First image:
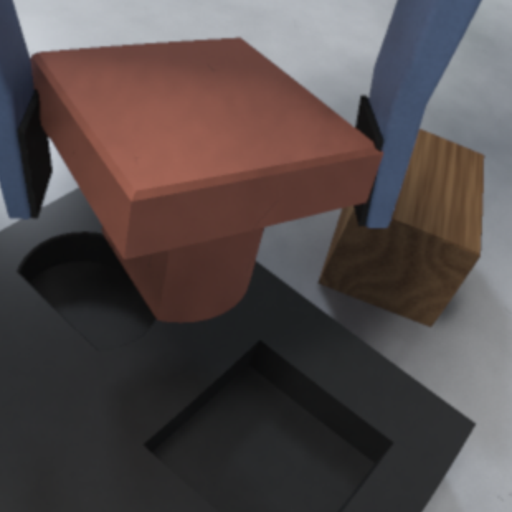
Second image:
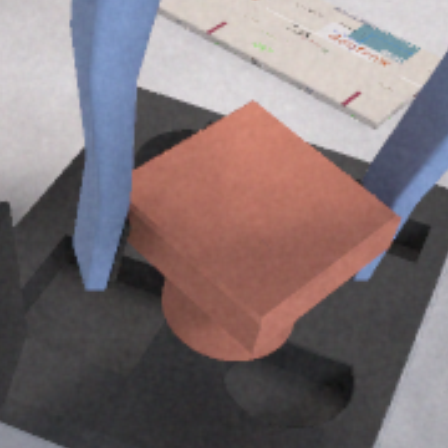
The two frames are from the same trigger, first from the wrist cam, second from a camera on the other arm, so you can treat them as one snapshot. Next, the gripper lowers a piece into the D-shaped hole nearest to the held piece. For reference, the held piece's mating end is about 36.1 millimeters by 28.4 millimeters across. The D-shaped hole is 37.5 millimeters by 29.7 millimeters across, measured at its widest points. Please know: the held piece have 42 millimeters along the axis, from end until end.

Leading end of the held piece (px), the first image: x=169, y=262
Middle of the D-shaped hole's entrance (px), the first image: x=89, y=287
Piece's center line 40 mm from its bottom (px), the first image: x=198, y=104
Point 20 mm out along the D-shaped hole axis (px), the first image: x=95, y=234
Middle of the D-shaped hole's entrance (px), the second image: x=288, y=372
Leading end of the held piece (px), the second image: x=229, y=304
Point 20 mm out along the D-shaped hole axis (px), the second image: x=298, y=325
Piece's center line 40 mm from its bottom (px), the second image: x=256, y=205
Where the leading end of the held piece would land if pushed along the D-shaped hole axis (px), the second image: x=221, y=361
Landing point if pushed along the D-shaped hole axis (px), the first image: x=154, y=323
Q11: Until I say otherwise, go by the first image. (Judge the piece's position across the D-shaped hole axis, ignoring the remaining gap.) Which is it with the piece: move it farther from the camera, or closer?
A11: Move it farther from the camera, 7.6 mm.
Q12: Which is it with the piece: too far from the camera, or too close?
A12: Too close to the camera, 7.6 mm.
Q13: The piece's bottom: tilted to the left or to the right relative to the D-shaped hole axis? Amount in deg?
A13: Right, 2°
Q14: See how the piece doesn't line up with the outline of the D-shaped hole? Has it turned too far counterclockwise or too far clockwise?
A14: clockwise
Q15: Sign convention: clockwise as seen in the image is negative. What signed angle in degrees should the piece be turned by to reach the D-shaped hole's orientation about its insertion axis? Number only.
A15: 21
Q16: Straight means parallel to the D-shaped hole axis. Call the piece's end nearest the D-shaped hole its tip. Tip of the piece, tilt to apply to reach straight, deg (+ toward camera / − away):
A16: -8°
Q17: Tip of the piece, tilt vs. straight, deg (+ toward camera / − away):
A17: 8°
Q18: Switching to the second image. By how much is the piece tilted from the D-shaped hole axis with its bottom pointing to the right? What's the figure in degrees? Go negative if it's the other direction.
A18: -5
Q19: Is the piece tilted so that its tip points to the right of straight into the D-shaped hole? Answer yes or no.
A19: no
